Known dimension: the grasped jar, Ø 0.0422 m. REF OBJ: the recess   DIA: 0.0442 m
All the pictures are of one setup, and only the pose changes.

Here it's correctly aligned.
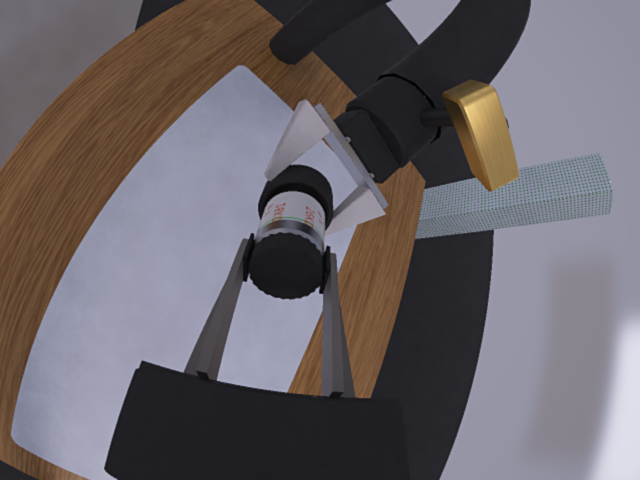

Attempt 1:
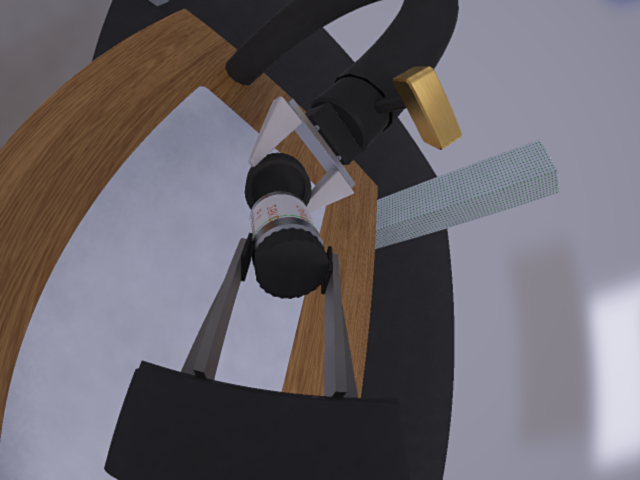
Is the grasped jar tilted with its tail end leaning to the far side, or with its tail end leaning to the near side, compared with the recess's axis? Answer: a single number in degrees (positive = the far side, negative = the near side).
1
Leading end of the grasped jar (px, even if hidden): (278,217)
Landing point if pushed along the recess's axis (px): (276,201)

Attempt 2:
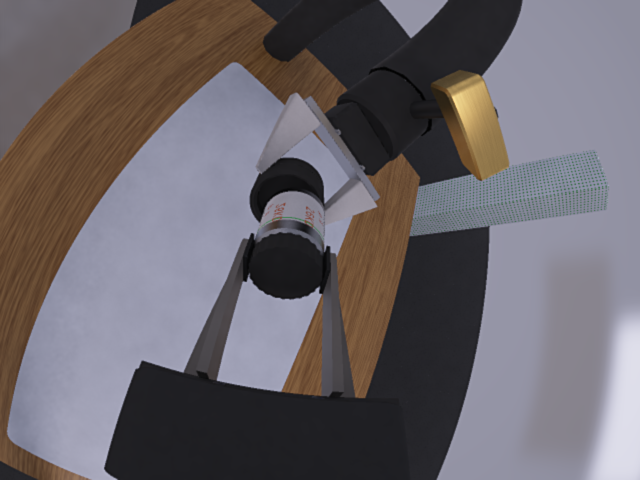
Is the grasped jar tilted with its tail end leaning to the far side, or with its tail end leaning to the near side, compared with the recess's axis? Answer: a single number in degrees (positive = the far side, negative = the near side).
0
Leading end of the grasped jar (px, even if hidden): (295,212)
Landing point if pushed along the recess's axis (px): (295,209)

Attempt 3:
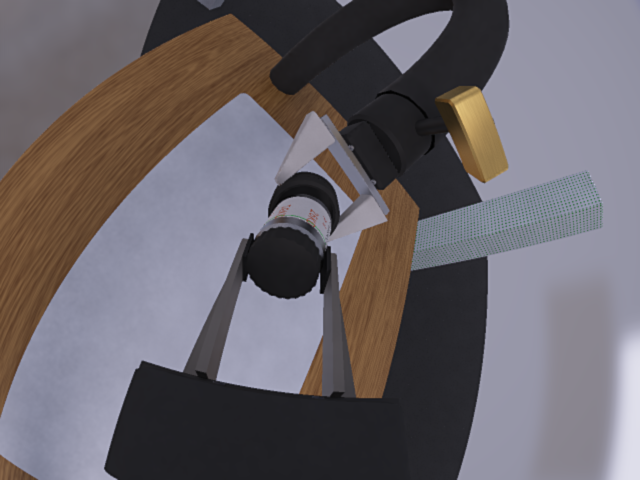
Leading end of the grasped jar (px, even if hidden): (302,220)
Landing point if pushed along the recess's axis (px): (303,215)

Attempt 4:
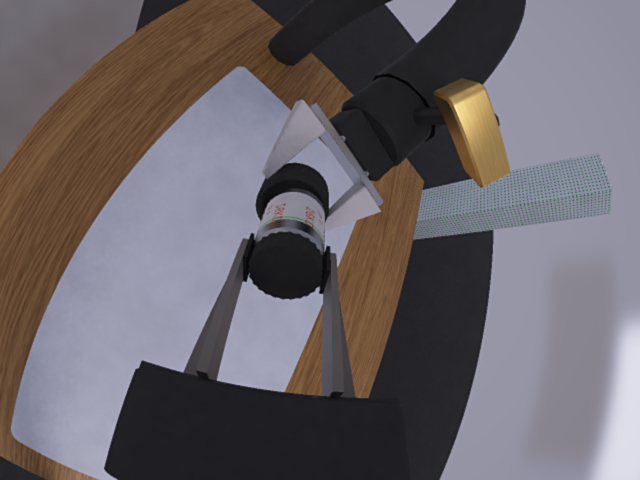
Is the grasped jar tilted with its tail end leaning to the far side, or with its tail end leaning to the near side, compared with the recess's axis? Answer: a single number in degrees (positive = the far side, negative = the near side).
-1
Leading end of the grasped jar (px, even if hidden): (295,213)
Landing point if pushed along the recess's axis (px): (296,209)

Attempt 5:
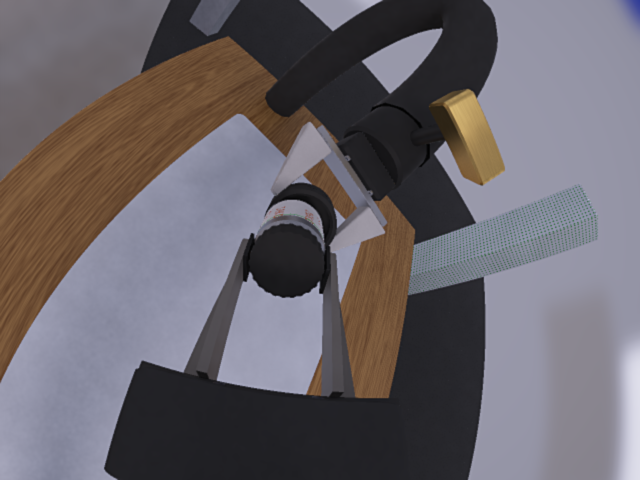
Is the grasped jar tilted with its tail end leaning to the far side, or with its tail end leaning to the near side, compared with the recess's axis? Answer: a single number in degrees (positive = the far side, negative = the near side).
0
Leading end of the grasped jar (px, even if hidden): (293,225)
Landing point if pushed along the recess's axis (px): (293,224)

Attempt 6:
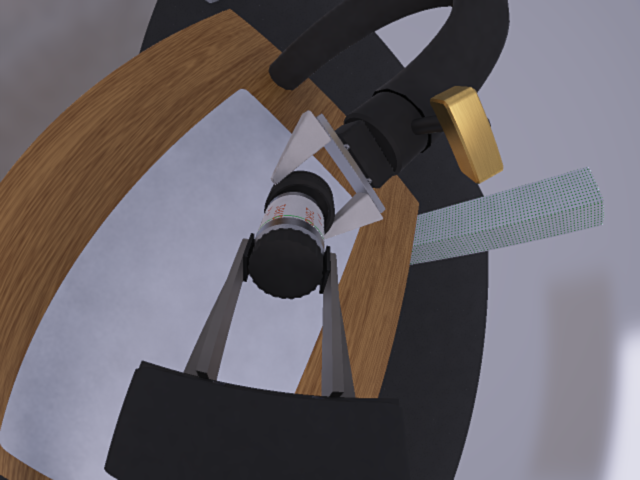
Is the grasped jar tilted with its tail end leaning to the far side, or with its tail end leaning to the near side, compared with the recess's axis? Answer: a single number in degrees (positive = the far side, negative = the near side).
0
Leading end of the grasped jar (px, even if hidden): (294,218)
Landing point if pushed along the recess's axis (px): (295,211)

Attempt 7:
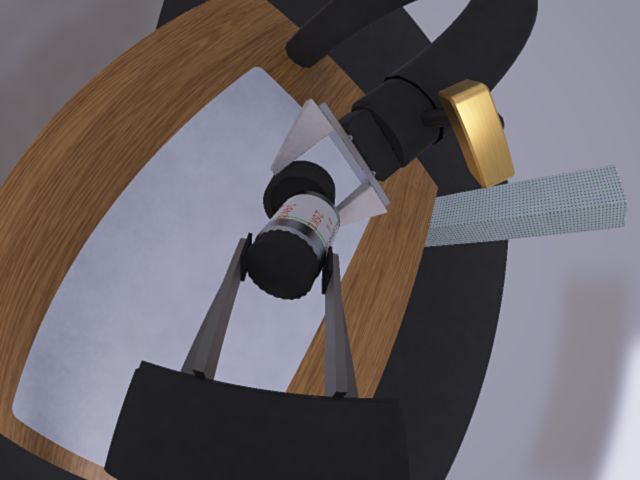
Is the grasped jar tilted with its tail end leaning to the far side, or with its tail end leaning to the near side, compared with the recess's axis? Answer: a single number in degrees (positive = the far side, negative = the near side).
0
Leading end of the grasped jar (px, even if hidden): (311,217)
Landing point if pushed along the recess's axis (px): (313,208)
